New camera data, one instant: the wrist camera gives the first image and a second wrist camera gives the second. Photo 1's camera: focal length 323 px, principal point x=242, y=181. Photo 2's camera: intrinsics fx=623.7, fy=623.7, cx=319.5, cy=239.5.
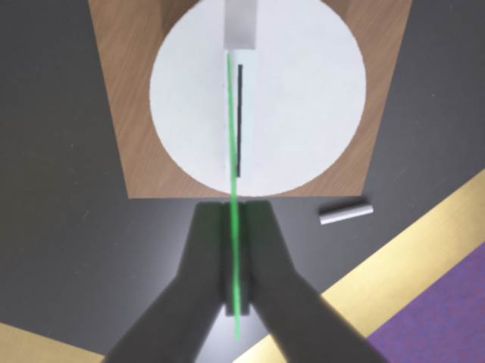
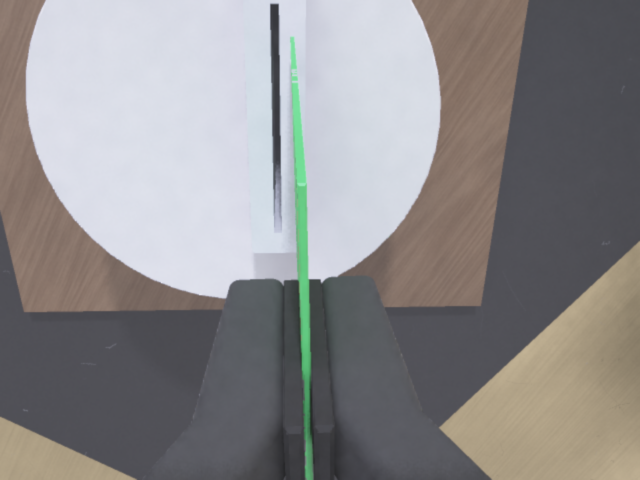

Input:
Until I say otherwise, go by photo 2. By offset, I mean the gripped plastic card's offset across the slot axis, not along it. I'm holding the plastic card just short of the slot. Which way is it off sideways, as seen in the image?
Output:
Right.
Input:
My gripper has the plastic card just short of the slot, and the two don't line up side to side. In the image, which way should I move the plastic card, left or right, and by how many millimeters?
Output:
Left, 4 mm
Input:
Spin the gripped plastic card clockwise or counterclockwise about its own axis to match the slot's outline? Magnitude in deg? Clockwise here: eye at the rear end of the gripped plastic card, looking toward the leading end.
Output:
Clockwise, 1°
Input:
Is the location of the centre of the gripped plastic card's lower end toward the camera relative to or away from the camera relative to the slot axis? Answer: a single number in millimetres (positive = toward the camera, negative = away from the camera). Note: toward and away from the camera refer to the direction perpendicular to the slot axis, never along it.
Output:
-5
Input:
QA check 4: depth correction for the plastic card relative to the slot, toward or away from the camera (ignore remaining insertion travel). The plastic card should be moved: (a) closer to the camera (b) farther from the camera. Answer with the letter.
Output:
a
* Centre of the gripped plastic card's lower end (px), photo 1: x=229, y=118
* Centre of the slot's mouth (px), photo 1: x=239, y=126
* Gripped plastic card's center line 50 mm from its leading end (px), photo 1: x=232, y=178
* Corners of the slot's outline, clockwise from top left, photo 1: x=237, y=65, x=242, y=65, x=240, y=177, x=236, y=177
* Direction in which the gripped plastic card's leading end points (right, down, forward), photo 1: [-0.05, -0.53, 0.85]
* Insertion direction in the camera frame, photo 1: [-0.05, -0.53, 0.85]
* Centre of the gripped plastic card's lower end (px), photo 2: x=295, y=156
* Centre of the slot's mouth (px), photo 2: x=276, y=127
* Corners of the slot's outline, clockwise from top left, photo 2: x=269, y=5, x=279, y=5, x=281, y=231, x=274, y=231
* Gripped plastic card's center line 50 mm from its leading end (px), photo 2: x=300, y=257
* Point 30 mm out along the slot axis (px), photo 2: x=274, y=172
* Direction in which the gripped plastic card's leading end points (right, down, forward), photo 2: [-0.05, -0.45, 0.89]
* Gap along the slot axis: 4 mm
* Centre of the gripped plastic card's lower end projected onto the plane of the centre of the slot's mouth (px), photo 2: x=295, y=150
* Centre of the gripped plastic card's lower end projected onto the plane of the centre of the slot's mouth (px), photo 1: x=229, y=115
